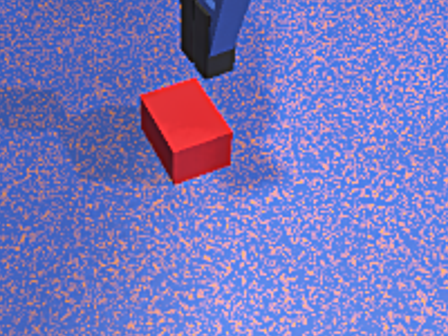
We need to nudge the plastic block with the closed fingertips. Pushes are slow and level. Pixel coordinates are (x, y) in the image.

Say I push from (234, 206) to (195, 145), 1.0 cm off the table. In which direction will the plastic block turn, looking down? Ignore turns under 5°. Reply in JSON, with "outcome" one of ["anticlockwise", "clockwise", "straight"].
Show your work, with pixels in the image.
In the image, it goes mostly up.
The center of mass is at (185, 130).
The push's line passes through the center of mass.
Pushing up, through the center of mass, slides it with almost no turn.
Answer: {"outcome": "straight"}
